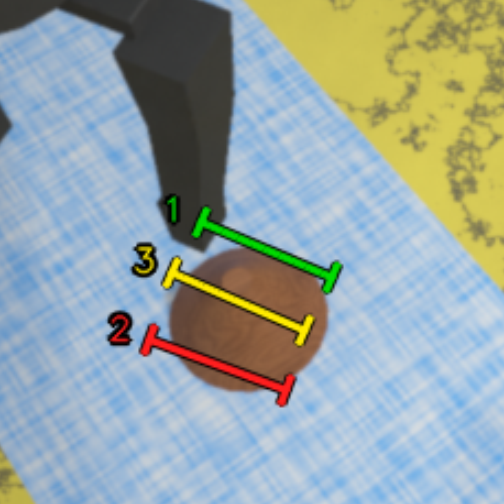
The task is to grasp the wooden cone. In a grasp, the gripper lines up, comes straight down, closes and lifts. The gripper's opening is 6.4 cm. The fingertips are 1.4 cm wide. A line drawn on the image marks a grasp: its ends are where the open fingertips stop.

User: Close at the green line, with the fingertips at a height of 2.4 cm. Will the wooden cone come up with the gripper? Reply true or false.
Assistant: false
